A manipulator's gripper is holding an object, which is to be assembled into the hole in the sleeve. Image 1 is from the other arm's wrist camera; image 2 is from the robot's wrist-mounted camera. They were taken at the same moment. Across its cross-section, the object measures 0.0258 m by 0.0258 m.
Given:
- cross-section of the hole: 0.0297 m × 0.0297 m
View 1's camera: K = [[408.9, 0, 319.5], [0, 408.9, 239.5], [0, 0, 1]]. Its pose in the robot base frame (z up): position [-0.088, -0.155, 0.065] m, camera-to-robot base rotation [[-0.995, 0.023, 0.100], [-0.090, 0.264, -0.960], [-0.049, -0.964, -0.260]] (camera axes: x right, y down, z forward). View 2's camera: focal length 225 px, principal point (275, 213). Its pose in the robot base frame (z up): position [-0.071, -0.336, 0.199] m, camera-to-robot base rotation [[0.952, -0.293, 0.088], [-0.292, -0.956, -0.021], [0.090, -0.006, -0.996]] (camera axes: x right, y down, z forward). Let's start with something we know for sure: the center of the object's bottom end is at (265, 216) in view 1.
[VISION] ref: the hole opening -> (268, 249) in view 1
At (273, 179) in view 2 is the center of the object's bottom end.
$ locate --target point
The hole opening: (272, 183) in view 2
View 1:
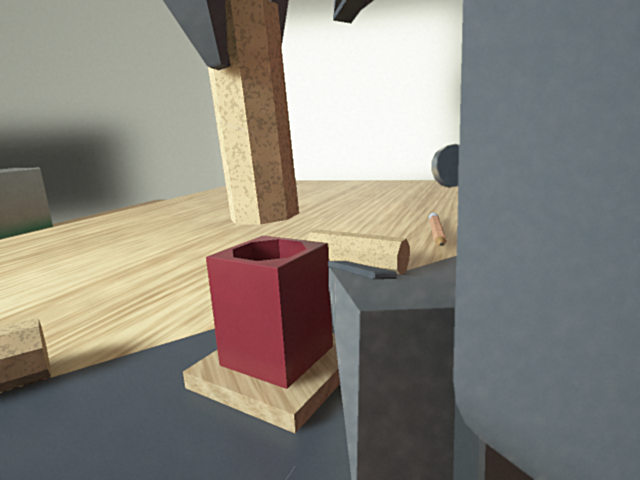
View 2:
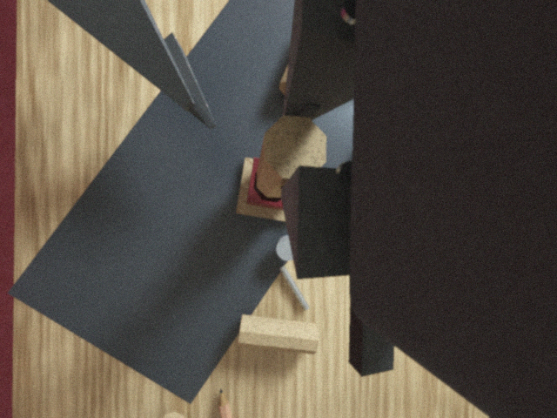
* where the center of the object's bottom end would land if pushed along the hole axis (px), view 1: (268, 249)
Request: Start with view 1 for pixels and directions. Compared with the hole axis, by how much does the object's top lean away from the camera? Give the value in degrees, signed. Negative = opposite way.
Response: 0
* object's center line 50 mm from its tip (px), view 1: (248, 86)
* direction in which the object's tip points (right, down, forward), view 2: [-0.13, 0.03, 0.99]
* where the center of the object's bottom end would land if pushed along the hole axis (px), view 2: (272, 182)
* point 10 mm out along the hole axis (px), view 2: (273, 181)
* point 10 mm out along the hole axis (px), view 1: (267, 225)
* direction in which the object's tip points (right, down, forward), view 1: [0.09, 0.96, 0.27]
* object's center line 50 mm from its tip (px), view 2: (285, 163)
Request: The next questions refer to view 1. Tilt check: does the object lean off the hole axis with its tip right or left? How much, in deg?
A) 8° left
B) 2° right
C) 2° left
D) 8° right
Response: B
